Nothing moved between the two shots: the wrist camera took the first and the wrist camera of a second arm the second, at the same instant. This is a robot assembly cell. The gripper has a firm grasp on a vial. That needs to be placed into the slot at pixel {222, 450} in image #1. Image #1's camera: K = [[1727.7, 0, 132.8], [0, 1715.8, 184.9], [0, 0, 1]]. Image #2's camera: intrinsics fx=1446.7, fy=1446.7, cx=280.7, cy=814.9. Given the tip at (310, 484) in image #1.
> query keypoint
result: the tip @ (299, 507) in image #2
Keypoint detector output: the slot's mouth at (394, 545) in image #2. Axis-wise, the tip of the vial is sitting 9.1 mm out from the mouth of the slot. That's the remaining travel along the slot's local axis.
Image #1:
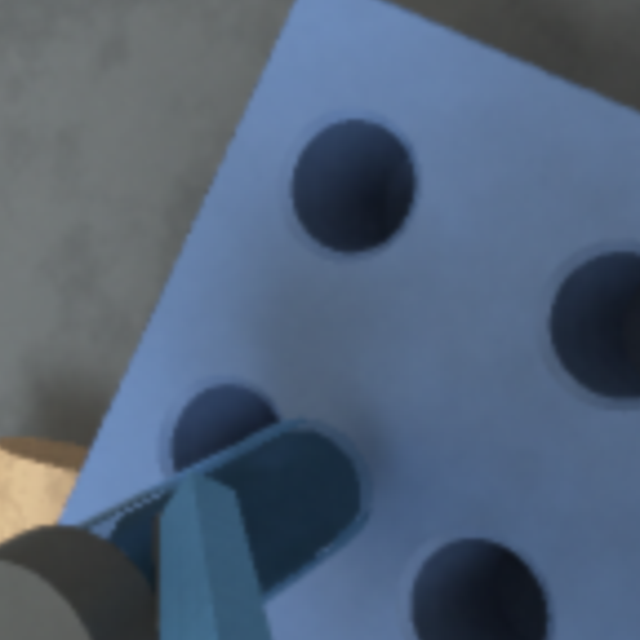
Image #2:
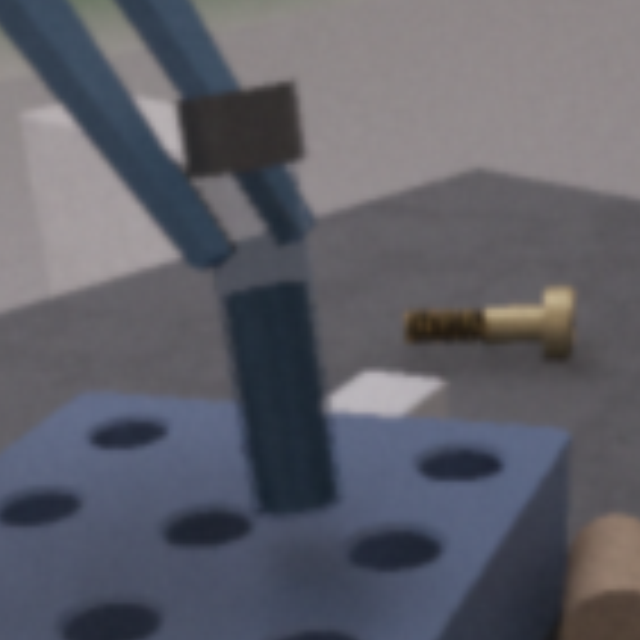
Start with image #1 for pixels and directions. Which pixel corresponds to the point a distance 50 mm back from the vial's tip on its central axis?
(132, 592)

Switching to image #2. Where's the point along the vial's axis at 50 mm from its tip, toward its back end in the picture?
(258, 246)

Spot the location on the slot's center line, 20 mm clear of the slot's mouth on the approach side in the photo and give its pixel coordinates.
(390, 453)

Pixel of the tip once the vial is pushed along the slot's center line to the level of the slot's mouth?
(302, 548)

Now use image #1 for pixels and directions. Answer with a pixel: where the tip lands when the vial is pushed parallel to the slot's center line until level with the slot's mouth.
(340, 480)

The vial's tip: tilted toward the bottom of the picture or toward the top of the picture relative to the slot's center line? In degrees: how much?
up, 11 degrees

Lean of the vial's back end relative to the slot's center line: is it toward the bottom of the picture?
yes

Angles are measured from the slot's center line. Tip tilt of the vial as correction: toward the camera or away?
As correction, the tip should be tilted 2° toward the camera.

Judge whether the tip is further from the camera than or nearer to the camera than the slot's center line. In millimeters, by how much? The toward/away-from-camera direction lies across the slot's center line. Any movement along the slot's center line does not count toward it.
nearer, 18.1 mm

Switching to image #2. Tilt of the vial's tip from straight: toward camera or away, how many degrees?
Toward, 10°

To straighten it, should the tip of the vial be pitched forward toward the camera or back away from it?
The tip should be pitched back away from the camera.
